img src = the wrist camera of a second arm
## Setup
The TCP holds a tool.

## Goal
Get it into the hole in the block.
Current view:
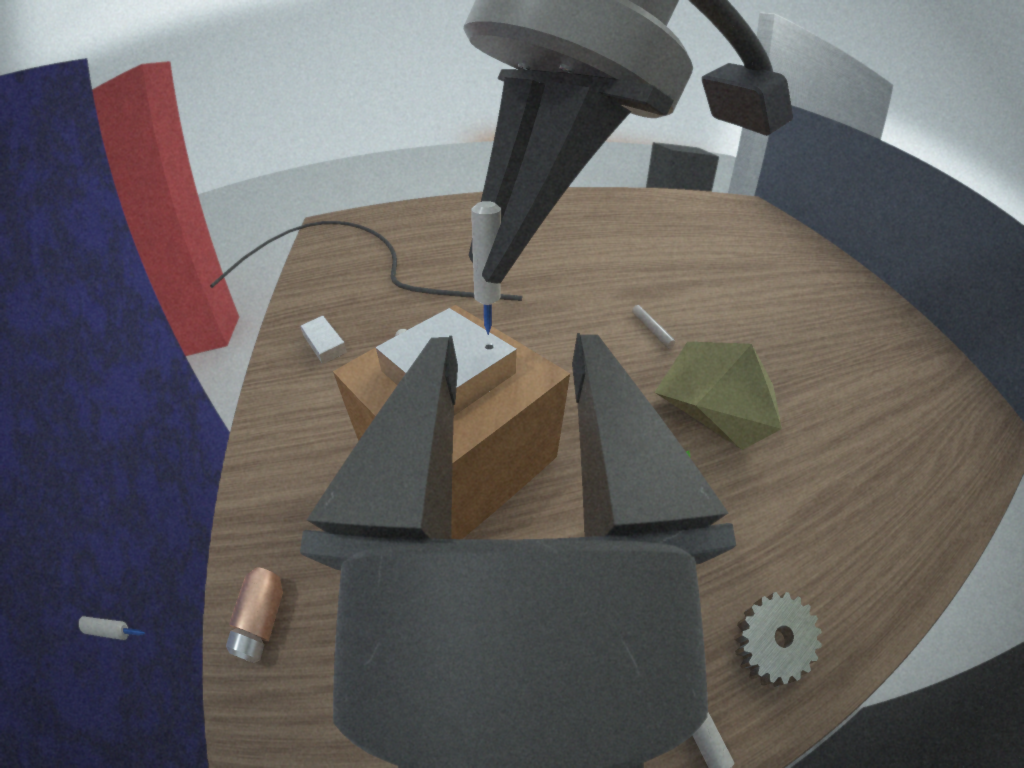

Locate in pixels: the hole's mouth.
[489, 346]
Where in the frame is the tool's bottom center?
[488, 334]
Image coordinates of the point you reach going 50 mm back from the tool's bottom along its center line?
[486, 233]
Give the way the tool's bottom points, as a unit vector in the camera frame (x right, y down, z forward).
[-0.02, 0.72, 0.69]
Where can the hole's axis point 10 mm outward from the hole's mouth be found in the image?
[488, 329]
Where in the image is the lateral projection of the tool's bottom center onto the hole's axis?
[489, 335]
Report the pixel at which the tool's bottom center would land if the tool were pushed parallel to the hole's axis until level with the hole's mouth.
[488, 345]
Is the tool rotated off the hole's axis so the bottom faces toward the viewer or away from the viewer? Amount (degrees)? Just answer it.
0 deg
